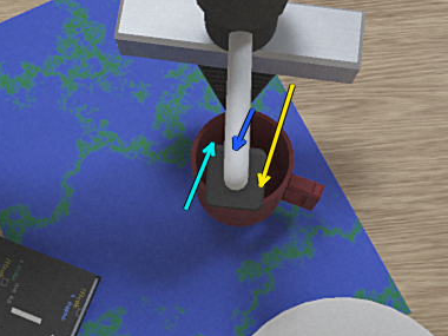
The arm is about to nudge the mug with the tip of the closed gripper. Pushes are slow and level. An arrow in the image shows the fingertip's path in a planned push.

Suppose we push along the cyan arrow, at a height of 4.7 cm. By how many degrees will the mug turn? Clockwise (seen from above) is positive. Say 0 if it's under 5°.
42
